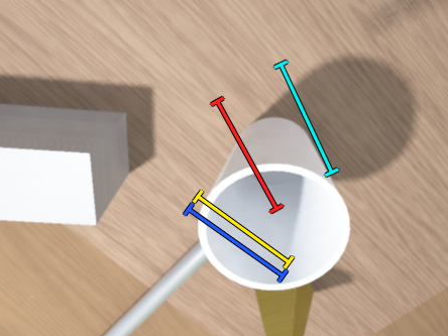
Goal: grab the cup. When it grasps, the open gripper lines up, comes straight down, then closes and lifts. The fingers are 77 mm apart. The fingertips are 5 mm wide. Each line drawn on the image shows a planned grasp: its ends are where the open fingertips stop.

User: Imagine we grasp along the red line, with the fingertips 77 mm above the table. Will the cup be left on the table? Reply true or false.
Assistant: false
